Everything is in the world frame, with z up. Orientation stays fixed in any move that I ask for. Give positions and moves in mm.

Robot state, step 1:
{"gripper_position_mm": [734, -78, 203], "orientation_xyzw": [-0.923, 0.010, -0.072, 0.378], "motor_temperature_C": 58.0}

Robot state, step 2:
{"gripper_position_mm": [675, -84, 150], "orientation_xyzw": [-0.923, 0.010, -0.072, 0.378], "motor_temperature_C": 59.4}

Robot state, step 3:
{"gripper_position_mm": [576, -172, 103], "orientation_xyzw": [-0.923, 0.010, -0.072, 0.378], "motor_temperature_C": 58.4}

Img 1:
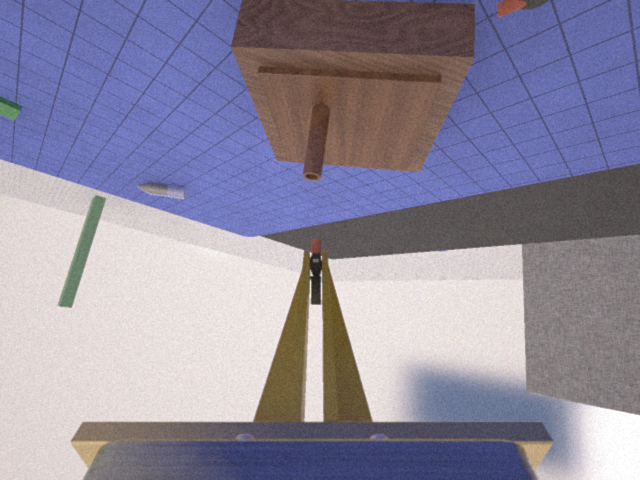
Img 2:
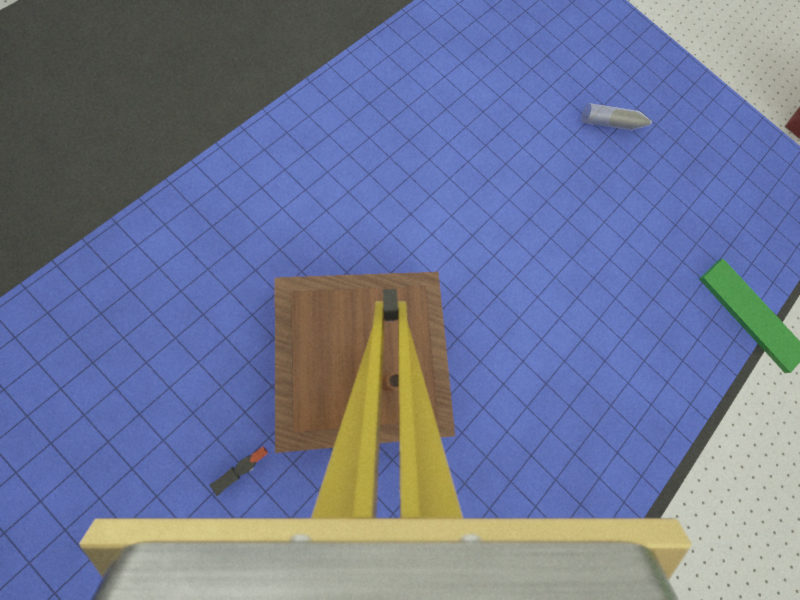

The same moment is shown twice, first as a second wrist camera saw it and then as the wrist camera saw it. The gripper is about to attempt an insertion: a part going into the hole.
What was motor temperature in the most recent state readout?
58.4 C
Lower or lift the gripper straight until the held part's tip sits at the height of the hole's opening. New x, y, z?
[576, -172, 79]
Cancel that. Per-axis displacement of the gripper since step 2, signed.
[-99, -88, -47]
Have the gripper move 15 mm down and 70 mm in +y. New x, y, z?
[576, -102, 88]
